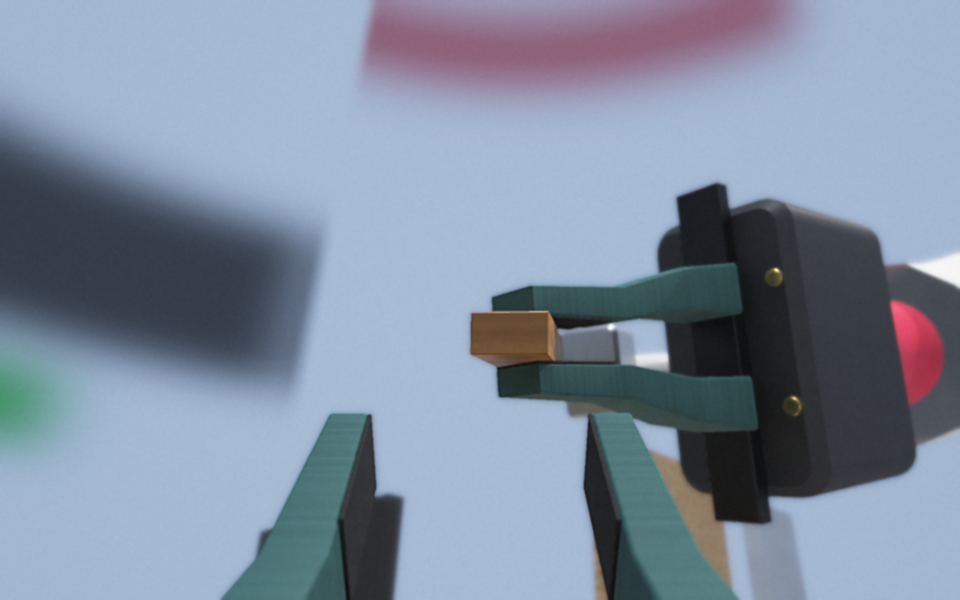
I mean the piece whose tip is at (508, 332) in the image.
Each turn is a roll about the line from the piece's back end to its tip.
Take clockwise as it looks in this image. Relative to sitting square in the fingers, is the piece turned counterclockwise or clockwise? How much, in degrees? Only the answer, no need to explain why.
5° clockwise
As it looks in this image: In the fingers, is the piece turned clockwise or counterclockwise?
clockwise
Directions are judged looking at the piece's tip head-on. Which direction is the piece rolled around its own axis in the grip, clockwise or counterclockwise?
clockwise
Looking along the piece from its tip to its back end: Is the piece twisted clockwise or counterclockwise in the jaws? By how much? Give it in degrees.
5° clockwise
